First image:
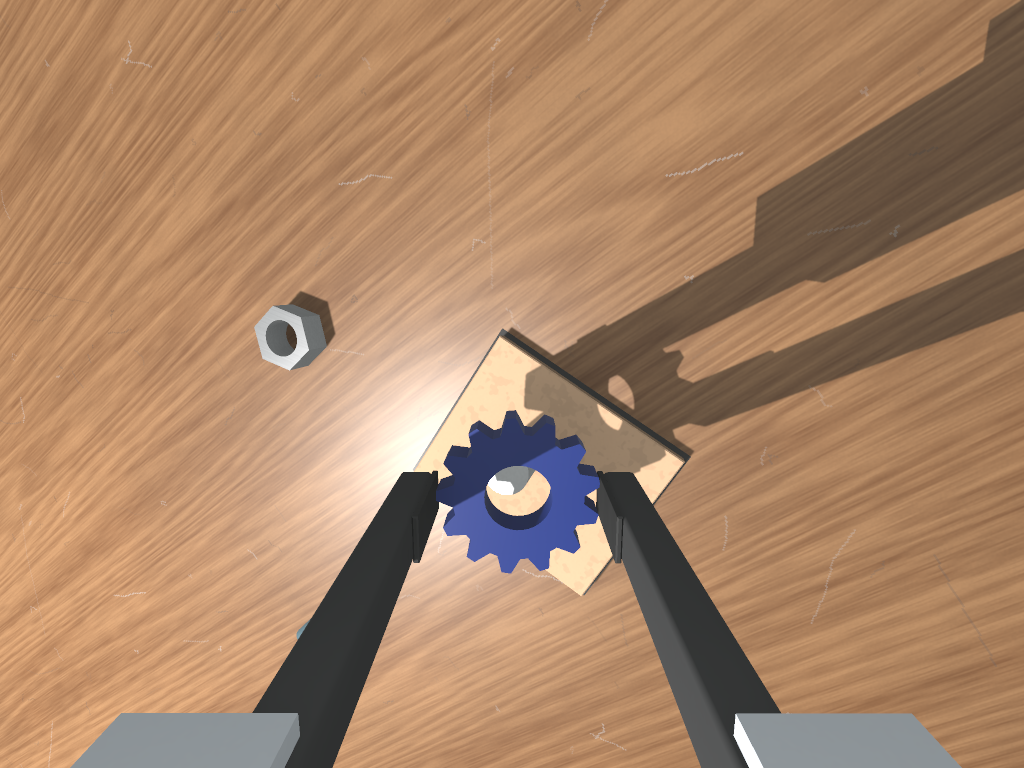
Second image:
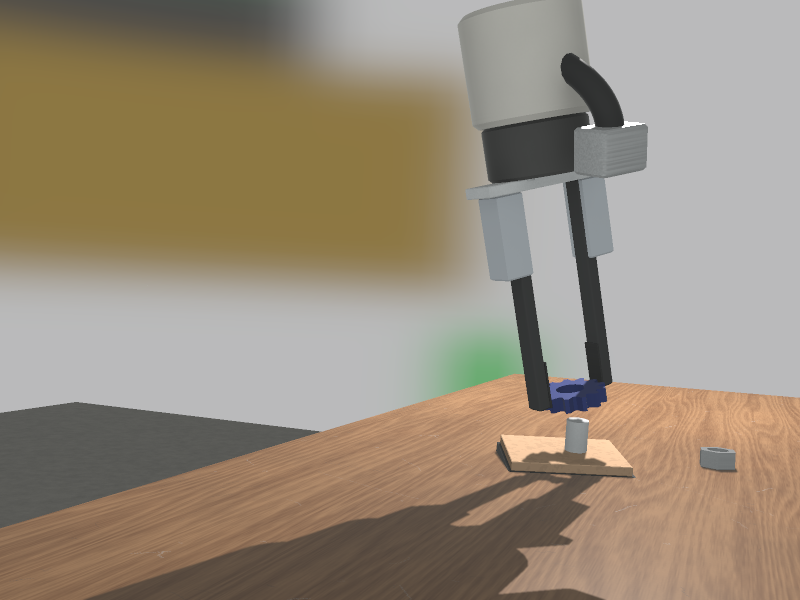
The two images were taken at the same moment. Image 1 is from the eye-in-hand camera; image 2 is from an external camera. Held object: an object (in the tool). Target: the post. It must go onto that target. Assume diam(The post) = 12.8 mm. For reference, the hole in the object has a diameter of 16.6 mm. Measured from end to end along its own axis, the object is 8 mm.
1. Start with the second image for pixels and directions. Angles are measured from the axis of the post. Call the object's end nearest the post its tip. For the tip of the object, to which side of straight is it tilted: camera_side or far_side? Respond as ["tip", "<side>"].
["tip", "far_side"]
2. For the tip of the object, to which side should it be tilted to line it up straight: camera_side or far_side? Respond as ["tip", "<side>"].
["tip", "camera_side"]
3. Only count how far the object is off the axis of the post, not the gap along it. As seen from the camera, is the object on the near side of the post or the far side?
near
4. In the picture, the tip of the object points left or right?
right
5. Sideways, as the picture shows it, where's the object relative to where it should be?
Too far left
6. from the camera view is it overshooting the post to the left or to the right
to the left
